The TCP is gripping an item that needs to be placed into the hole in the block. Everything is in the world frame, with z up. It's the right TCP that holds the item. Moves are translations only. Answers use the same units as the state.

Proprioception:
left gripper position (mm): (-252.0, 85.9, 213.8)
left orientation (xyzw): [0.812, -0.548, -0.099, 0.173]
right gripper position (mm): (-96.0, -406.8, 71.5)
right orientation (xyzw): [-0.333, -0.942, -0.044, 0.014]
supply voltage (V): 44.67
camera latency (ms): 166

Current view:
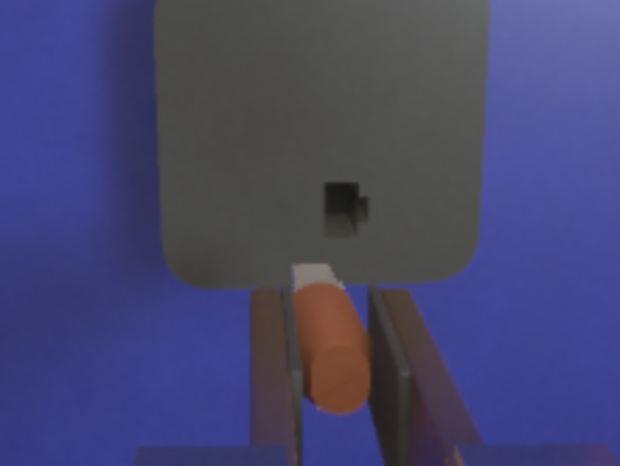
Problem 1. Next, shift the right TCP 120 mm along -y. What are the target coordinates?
(-96.0, -526.8, 71.5)

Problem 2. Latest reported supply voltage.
44.67 V
